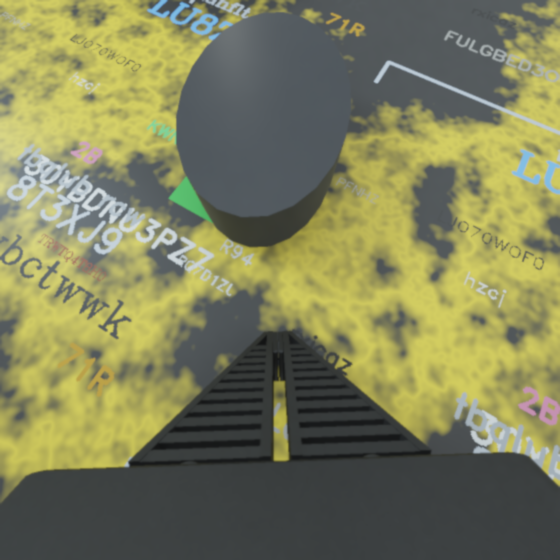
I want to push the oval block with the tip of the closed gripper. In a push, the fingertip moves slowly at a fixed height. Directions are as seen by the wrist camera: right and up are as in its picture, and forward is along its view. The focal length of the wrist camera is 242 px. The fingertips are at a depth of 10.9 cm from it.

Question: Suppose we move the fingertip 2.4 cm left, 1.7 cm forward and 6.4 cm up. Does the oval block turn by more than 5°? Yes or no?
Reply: Yes

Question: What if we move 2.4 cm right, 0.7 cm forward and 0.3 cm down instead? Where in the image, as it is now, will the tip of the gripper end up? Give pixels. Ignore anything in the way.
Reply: [328, 347]
